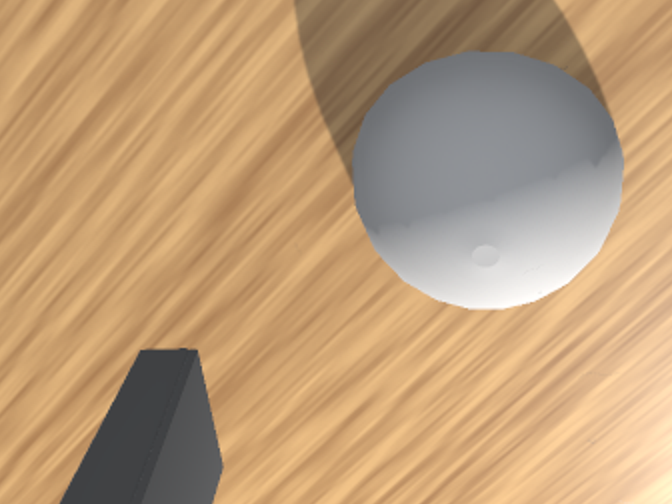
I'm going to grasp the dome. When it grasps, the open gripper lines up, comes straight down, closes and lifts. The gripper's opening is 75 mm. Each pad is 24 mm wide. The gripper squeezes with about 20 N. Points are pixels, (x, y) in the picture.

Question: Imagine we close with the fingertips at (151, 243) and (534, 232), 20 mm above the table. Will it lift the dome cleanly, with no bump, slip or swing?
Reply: No
